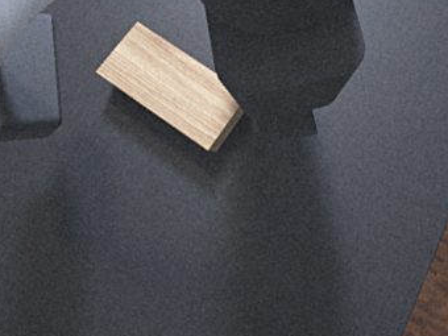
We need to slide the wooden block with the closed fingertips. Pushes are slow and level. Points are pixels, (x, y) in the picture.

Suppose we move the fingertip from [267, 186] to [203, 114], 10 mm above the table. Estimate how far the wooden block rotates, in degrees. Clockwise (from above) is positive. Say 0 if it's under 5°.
0
